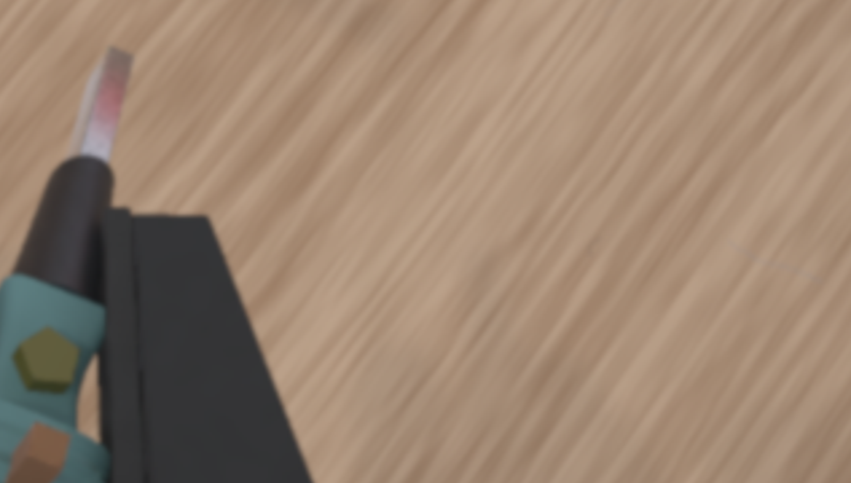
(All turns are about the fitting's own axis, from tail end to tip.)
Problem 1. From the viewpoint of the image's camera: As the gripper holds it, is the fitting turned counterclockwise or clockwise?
clockwise
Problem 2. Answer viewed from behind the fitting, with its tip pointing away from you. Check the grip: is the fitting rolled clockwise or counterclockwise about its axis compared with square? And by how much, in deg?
17 deg clockwise
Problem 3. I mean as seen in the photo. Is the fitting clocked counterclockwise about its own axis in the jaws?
no
